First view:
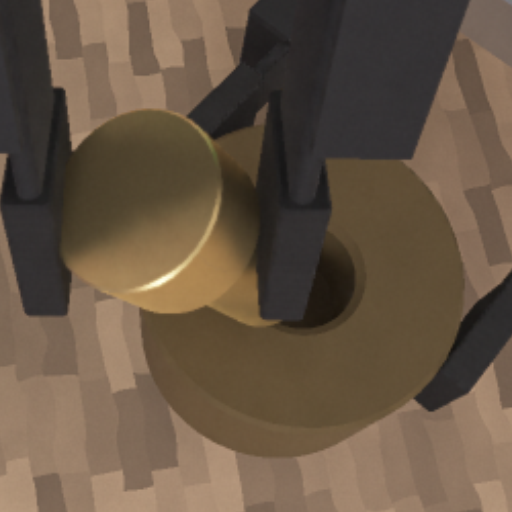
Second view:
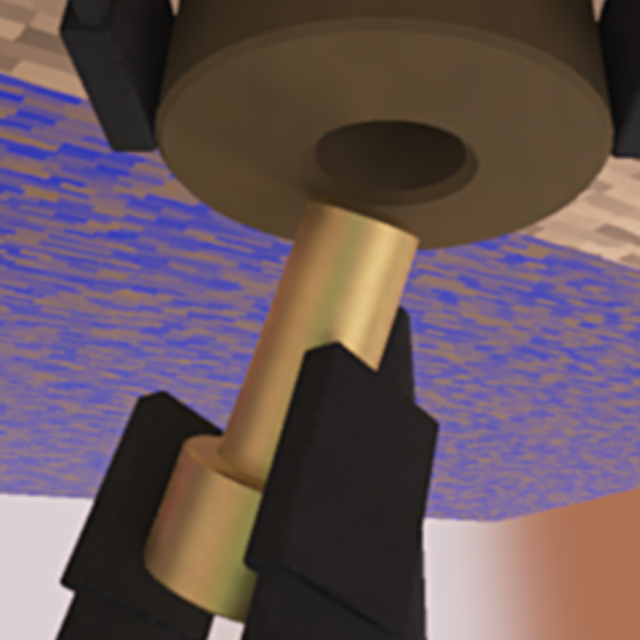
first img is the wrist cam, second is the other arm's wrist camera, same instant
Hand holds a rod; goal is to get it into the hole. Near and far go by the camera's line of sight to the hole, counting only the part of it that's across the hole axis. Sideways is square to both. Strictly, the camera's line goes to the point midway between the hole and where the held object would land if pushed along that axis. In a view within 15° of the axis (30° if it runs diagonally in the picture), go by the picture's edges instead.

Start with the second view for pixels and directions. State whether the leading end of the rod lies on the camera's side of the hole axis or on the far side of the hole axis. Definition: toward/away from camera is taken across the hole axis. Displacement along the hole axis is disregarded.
Far side
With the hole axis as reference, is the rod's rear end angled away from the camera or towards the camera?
Away
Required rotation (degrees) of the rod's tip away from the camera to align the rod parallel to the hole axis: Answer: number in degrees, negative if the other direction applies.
21
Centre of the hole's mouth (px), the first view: (300, 271)
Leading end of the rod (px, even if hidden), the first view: (265, 283)
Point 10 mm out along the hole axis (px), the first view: (308, 257)
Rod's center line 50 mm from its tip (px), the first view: (165, 219)
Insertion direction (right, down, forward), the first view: [0.00, 0.36, 0.93]
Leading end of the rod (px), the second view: (367, 210)
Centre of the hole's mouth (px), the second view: (390, 166)
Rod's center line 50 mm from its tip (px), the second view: (265, 504)
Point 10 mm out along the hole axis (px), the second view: (389, 220)
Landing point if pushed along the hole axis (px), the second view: (367, 190)
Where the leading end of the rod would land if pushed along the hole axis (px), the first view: (263, 288)
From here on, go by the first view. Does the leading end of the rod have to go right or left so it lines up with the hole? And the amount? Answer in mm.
Right, 6 mm
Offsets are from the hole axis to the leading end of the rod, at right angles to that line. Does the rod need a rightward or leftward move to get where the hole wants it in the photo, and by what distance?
Rightward, 6 mm
